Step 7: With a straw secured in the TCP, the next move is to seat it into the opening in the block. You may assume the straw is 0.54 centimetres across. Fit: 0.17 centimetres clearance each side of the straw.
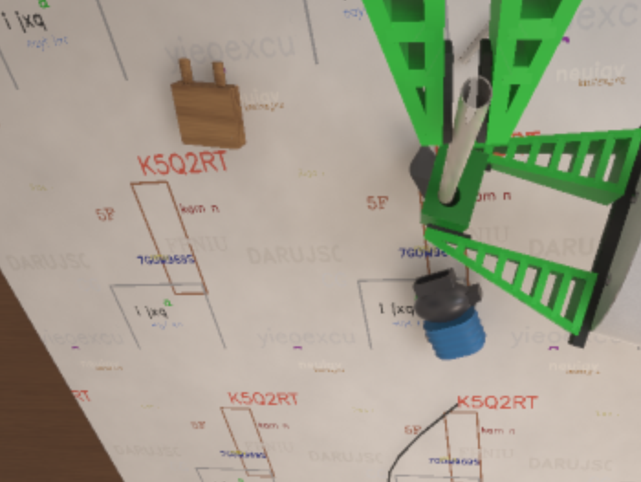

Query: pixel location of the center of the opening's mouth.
[449, 195]

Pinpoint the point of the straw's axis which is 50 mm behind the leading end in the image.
[452, 172]

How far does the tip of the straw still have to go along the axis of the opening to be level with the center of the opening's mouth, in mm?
Unclear when looking along the axis: roughly 0 to 7 mm. A look from the side would help.

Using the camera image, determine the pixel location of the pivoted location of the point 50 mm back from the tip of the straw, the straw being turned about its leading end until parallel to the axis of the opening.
[453, 172]

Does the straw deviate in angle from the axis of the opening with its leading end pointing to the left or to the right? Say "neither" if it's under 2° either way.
neither

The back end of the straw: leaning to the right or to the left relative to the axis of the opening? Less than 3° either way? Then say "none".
none

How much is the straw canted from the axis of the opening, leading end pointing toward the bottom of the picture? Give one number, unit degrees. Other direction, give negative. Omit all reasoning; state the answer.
0
